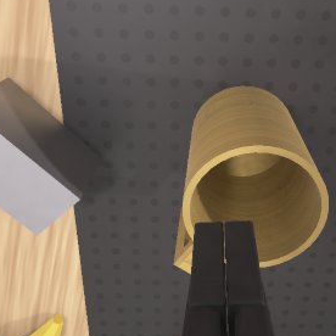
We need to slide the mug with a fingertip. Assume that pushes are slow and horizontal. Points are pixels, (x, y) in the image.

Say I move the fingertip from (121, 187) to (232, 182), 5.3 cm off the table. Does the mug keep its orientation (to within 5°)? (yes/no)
yes
